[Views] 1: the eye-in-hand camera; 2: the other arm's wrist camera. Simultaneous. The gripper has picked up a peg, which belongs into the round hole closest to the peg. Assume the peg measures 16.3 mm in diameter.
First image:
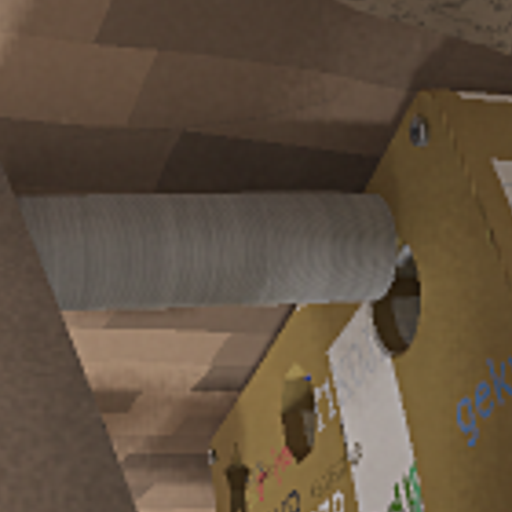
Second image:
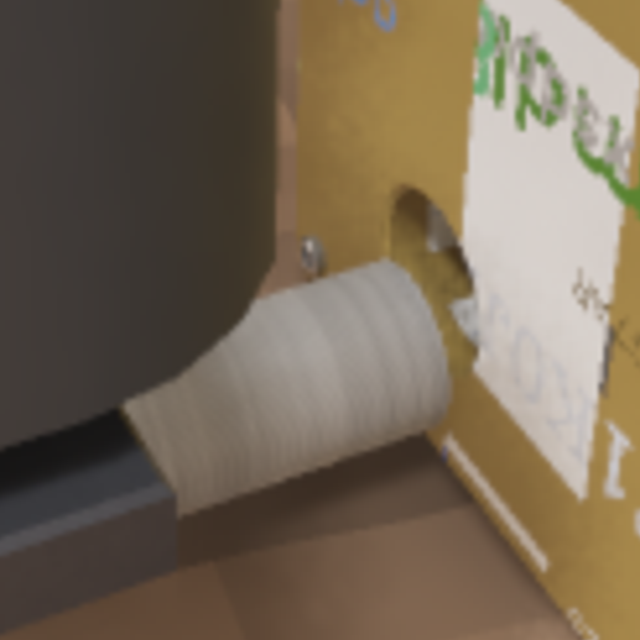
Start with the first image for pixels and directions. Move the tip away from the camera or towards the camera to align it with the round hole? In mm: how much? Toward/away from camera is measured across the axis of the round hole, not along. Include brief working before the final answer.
The first image: tip at [372, 247], round hole at [390, 295]
The second image: tip at [405, 343], round hole at [429, 281]
Let g be the gap along the axis, d the offset away from the first image's camera, and s the offset downward in the first image
s ≈ -7.3 mm
In the first image it looks 2.6 mm out along the axis: 0.88 g + 0.47 d + 0.02 s = 2.6
In the second image it looks 4.8 mm across the axis (down is positive): 0.97 d - 0.25 s = 4.8
Solving: g = 1.5 mm, d = 3.1 mm
Answer: towards, 3.1 mm

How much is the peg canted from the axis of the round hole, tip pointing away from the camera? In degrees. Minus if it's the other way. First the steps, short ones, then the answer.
Tip at [372, 247]
30 mm back along its center line: [184, 250]
If it were straight, that would be at [184, 250]
The difference has a component of 0.0 px away from the camera
At about 1.69 px/mm, that's 0.0 / 1.69 = 0.0 mm
Its back end leans asin(0.0 / 30) = 0° that way
Answer: 0

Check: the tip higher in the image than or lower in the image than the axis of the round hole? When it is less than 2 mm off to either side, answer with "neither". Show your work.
Tip at [372, 247], round hole at [390, 295]
Gap along the axis ≈ 1.4 mm
Pushed straight in, it lands at [380, 246]
Its miss has a component of 49.2 px up in the image
Scale that way ≈ 6.7 px/mm
Offset = 49.2 / 6.7 = 7.3 mm
Answer: higher

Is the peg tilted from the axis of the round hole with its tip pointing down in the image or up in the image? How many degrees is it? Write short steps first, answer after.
Tip at [372, 247]
30 mm back along its center line: [184, 250]
If it were straight, that would be at [184, 250]
The difference has a component of 0.0 px down in the image
At about 7.02 px/mm, that's 0.0 / 7.02 = 0.0 mm
Its back end leans asin(0.0 / 30) = 0° that way
Answer: 0°
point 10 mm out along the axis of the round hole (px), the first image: [331, 297]
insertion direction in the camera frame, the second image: [0.90, -0.23, 0.36]
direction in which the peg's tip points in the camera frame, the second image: [0.90, -0.23, 0.36]
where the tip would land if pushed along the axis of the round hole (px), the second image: [418, 339]
